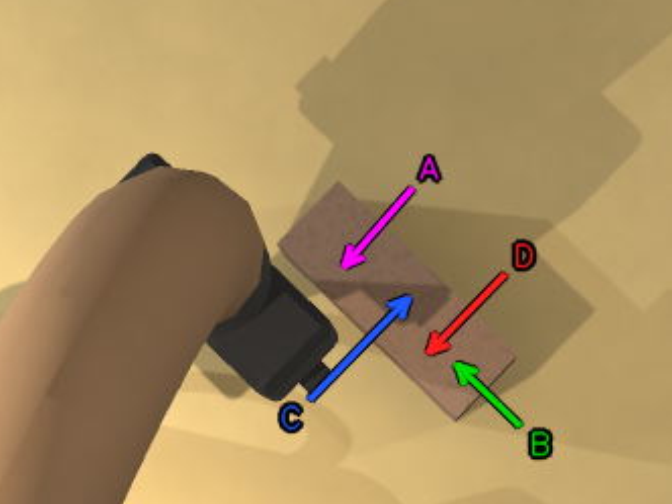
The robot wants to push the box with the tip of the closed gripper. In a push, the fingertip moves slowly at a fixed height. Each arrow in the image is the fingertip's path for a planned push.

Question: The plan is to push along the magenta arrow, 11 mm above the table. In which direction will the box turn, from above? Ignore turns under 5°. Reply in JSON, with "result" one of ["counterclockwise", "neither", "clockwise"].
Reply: {"result": "counterclockwise"}
